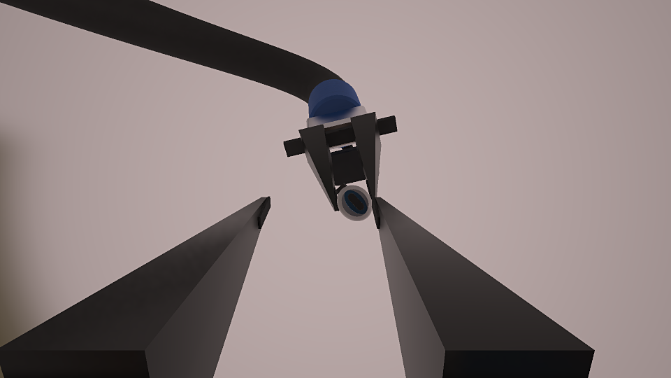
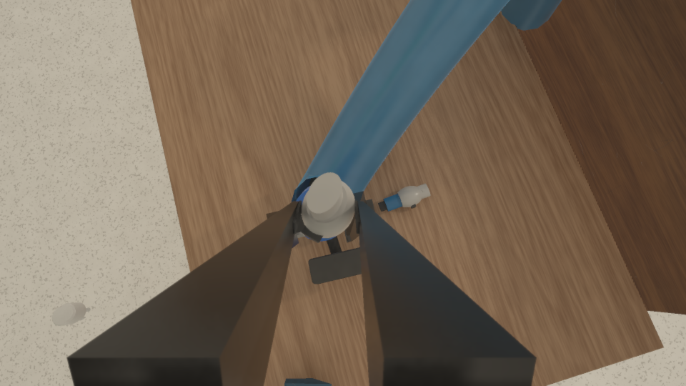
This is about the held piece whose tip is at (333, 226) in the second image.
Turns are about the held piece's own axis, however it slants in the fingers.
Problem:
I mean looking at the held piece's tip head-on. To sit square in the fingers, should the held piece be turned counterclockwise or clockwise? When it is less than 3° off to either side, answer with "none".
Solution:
Clockwise

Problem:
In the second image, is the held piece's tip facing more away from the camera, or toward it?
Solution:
Away
